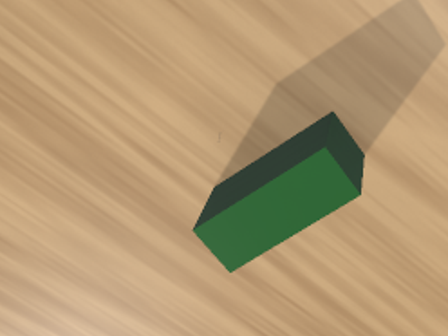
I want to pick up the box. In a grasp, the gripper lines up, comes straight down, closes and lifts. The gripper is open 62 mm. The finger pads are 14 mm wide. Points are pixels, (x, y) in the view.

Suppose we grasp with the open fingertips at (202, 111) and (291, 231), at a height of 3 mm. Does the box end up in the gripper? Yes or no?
Yes
